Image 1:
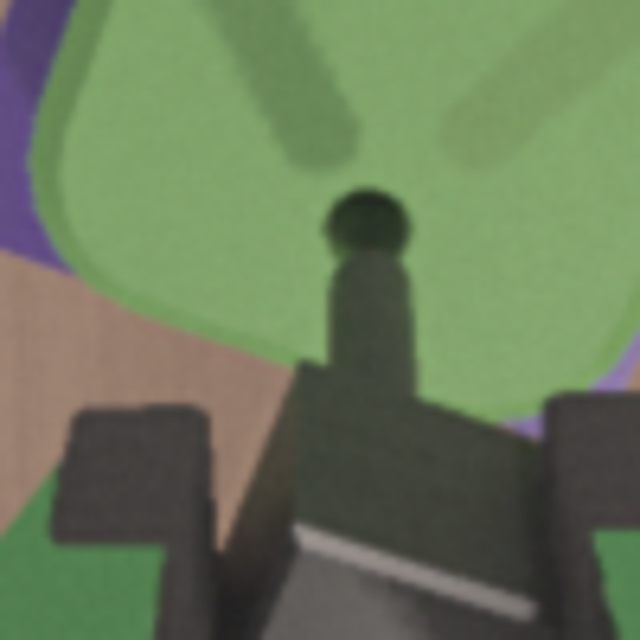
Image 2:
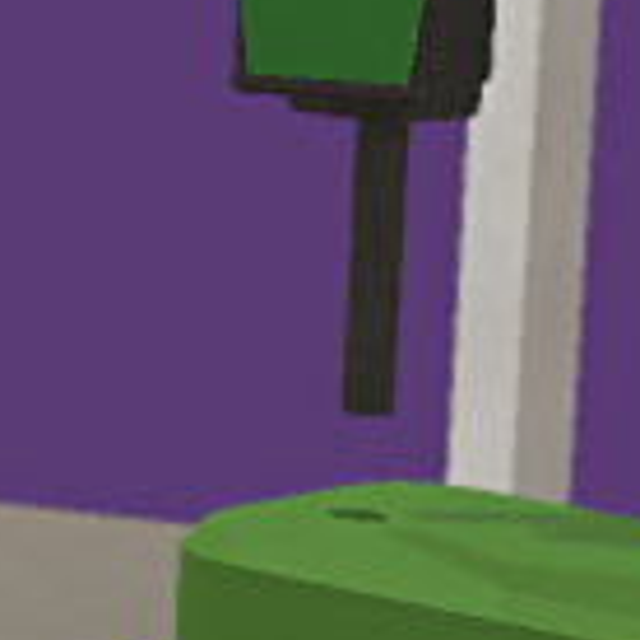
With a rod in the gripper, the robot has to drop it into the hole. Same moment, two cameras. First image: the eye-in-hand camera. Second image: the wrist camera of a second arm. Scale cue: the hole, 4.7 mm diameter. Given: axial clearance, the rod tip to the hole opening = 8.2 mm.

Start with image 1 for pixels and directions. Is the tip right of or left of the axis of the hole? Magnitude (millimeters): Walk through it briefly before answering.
Tip at (370, 289), hole at (367, 230)
Gap along the axis ≈ 8.2 mm
Pushed straight in, it lands at (368, 231)
Its miss has a component of 0.9 px right
Scale that way ≈ 18.49 px/mm
Offset = 0.9 / 18.49 = 0.0 mm
Final answer: 0.0 mm
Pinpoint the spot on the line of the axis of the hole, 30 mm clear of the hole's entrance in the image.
(375, 483)
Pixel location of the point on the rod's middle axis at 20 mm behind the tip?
(375, 466)
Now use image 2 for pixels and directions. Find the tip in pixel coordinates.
(367, 411)
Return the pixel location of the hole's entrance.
(361, 514)
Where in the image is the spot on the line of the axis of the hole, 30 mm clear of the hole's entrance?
(383, 136)
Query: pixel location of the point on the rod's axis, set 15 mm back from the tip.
(377, 222)
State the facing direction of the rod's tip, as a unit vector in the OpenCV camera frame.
[-0.05, 0.99, 0.12]
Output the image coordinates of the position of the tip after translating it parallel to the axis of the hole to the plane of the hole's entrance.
(361, 514)
